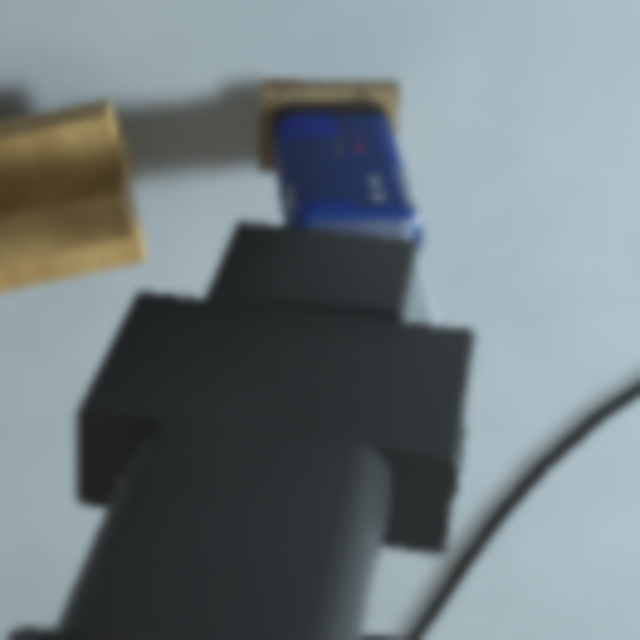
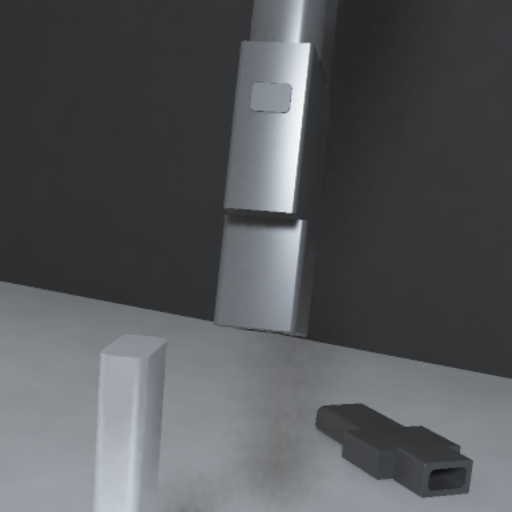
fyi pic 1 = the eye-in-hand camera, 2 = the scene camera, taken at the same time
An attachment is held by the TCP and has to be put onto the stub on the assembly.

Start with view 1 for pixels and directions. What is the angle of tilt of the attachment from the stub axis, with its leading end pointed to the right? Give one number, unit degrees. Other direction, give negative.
13

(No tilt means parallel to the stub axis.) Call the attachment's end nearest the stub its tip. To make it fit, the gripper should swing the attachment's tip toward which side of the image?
Left

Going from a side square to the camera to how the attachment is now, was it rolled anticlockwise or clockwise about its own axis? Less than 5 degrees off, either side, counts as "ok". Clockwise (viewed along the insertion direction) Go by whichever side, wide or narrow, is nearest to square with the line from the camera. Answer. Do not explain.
Anticlockwise

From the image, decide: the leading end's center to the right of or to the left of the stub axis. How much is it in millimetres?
Left, 6.6 mm

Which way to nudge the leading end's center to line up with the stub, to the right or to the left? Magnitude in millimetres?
Right, 6.6 mm

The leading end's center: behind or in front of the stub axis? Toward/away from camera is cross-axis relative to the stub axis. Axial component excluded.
In front

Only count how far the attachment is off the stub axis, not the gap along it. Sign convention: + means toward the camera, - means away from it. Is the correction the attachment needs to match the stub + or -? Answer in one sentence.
The correction is -.
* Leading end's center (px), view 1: (323, 281)
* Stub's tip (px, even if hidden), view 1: (395, 412)
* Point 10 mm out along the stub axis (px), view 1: (403, 446)
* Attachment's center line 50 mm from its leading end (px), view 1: (267, 459)
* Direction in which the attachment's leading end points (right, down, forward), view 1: [0.22, -0.54, 0.81]
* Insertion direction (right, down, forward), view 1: [-0.01, -0.55, 0.83]
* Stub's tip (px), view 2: (134, 345)
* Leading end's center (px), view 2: (262, 331)
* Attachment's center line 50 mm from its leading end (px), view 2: (287, 99)
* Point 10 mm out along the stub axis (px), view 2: (137, 298)
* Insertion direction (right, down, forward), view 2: [-0.06, 0.97, 0.24]
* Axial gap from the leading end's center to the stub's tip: 3.2 mm
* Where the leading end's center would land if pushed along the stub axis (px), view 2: (261, 345)
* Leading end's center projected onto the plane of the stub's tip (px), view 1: (321, 271)

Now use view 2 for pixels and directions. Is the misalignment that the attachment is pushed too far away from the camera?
Yes
